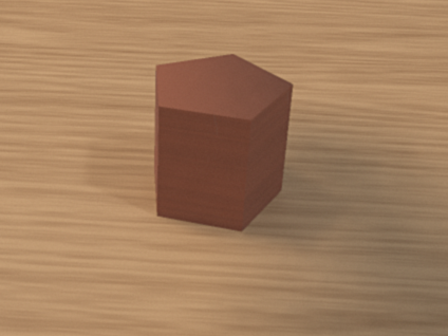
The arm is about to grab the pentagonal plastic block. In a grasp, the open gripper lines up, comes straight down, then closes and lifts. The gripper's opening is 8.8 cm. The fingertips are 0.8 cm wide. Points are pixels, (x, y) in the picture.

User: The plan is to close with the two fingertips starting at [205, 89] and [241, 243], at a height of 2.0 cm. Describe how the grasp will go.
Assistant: It's held firmly, and lifts cleanly.
